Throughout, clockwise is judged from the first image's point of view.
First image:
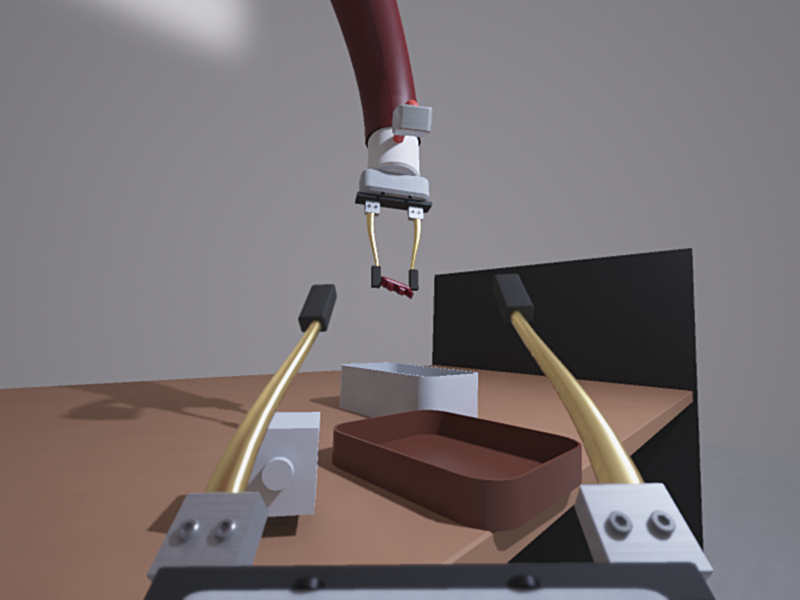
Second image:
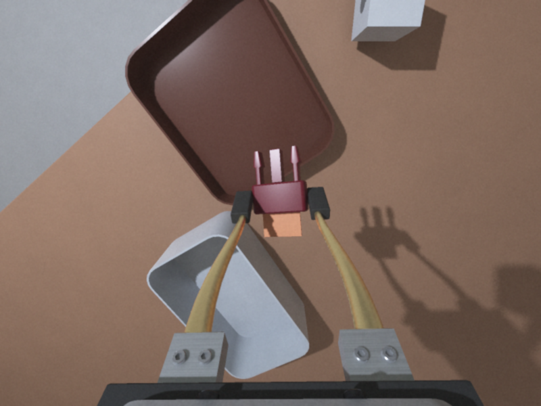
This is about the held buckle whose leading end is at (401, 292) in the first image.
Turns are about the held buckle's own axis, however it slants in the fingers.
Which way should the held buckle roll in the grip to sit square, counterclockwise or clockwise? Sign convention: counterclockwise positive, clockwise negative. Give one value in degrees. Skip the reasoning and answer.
+16
